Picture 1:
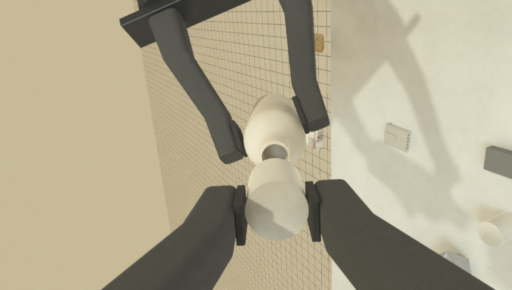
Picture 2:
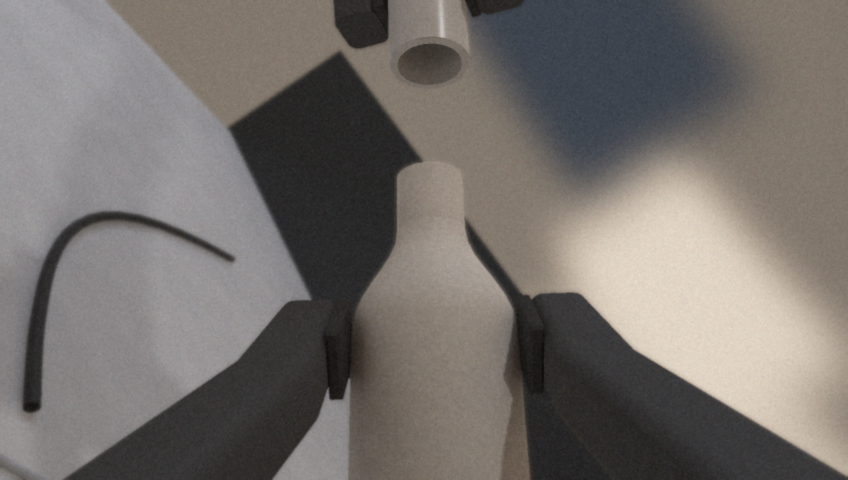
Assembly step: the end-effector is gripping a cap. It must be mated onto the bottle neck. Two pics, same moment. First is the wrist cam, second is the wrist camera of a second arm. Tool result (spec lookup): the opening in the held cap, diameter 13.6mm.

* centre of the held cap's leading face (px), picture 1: [274, 183]
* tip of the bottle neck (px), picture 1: [274, 157]
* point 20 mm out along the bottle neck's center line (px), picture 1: [275, 172]
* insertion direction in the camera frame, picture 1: [0.04, -0.22, 0.98]
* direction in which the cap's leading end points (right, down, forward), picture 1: [0.03, -0.22, 0.97]
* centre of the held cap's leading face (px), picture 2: [429, 65]
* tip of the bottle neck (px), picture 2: [429, 177]
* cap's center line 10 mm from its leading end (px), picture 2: [428, 27]
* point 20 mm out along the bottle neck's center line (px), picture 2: [426, 90]
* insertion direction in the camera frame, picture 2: [0.02, 0.92, -0.39]
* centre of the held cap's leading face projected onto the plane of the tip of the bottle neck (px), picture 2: [433, 180]
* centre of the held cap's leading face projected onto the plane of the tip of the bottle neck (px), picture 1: [274, 161]

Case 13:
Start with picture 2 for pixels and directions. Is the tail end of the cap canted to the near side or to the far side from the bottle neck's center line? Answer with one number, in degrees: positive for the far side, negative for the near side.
1

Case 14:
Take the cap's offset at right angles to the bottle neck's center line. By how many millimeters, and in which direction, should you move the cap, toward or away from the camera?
1.4 mm toward the camera

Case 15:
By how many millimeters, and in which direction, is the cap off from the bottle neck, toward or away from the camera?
1.4 mm away from the camera

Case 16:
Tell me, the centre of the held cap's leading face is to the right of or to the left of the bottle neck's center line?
right
